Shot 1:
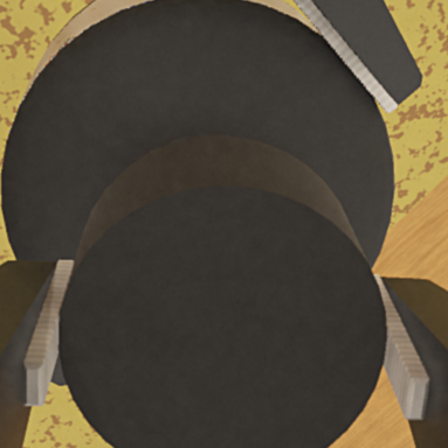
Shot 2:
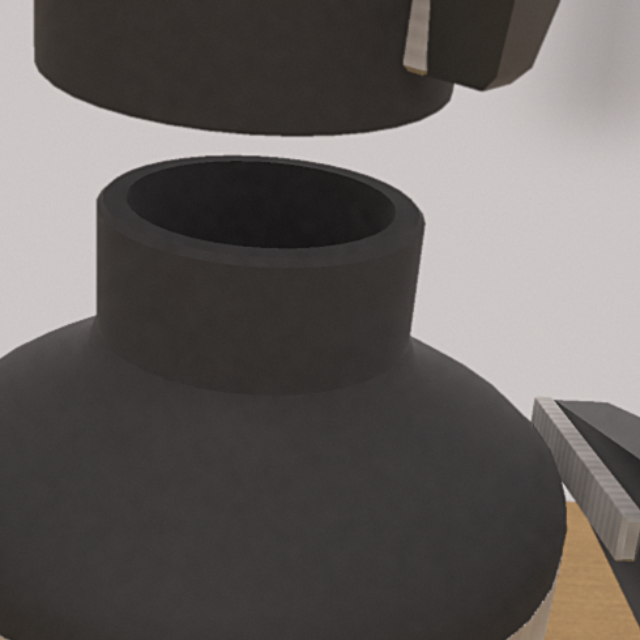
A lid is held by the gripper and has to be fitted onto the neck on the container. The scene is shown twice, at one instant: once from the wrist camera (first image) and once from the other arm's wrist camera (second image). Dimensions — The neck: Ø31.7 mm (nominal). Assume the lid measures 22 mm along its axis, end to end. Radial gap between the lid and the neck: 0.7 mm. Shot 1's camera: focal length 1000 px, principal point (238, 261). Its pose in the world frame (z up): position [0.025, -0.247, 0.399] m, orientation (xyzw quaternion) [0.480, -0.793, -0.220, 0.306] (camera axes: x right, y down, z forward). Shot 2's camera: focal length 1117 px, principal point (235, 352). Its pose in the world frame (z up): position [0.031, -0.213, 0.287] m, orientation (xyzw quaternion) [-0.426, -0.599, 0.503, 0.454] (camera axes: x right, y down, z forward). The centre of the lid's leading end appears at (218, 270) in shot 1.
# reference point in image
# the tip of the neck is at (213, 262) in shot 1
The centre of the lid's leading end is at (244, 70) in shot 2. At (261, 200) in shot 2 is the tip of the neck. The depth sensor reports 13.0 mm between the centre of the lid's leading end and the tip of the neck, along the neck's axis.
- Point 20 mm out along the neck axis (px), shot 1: (225, 321)
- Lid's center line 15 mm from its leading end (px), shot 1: (221, 316)
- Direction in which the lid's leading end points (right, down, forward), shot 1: [-0.05, -0.35, 0.93]
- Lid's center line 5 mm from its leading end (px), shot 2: (249, 12)
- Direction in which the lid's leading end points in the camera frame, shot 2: [-0.07, 0.87, 0.49]
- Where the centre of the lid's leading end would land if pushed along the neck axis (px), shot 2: (236, 210)
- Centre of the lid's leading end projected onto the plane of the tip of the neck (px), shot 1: (211, 235)

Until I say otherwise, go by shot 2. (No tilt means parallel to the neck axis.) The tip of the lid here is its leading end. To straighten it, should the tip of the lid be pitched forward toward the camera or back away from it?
The tip should be pitched forward toward the camera.

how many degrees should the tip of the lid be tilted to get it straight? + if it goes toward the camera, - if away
+3°

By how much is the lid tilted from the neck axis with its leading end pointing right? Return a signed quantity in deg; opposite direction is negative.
-1

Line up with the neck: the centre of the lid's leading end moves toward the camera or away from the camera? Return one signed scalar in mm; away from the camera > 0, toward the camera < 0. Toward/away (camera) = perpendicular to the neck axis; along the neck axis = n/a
3.5

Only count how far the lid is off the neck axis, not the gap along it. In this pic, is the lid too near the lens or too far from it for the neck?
Too near
